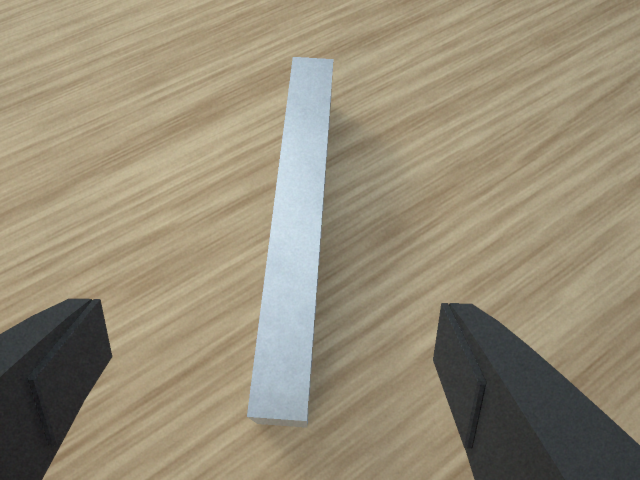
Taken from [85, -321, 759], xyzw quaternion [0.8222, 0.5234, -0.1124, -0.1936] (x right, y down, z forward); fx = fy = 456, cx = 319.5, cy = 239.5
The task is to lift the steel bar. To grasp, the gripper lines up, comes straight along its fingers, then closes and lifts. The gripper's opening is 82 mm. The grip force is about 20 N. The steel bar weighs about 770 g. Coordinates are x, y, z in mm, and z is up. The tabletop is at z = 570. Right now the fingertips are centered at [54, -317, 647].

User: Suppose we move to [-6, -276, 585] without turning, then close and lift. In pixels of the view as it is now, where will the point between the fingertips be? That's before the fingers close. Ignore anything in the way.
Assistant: [317, 204]

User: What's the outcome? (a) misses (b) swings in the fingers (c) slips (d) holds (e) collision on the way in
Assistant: d

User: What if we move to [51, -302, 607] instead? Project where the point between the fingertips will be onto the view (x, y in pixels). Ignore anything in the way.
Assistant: [318, 332]

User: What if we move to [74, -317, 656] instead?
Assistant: [304, 400]

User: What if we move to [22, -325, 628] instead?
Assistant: [215, 262]

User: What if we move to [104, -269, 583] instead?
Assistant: [467, 443]
